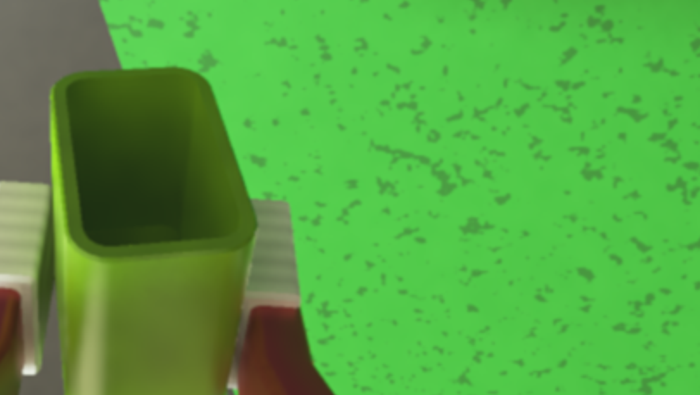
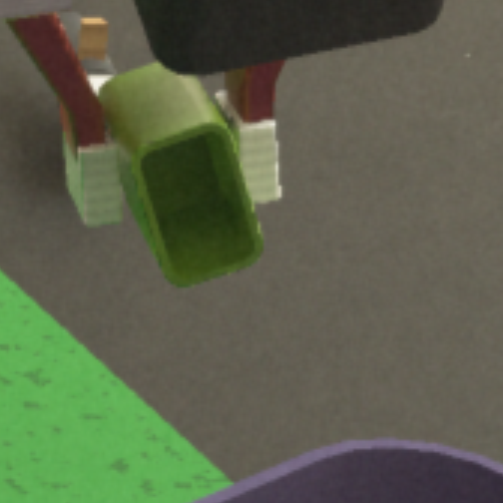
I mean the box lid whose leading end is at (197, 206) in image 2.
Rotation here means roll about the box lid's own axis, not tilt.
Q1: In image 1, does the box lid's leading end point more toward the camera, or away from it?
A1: toward

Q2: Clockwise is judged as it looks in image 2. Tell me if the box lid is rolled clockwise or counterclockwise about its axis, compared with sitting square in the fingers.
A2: counterclockwise

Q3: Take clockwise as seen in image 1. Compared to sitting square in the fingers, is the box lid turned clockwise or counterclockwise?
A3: counterclockwise

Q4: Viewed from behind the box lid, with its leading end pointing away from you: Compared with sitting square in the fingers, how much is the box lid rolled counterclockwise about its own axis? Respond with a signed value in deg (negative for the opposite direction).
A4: -11

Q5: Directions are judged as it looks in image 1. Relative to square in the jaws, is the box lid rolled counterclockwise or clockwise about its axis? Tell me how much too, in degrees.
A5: counterclockwise, 11°
